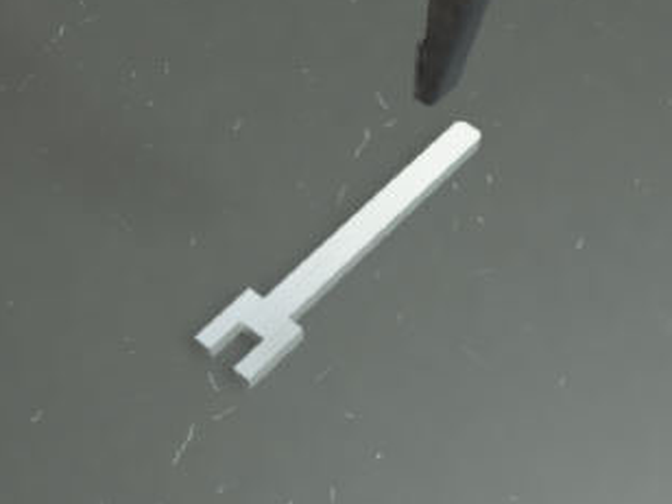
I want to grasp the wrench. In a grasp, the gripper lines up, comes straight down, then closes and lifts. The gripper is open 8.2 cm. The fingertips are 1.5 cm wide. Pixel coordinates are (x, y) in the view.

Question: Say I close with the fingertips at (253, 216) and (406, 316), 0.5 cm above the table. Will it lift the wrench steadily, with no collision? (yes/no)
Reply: yes
